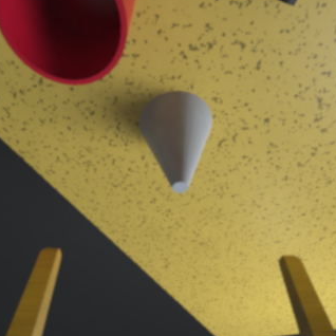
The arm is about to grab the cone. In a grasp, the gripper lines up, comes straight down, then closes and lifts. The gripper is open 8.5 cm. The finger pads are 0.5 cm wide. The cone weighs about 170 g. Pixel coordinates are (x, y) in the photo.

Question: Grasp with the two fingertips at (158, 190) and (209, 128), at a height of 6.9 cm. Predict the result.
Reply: It's held firmly, and lifts cleanly.
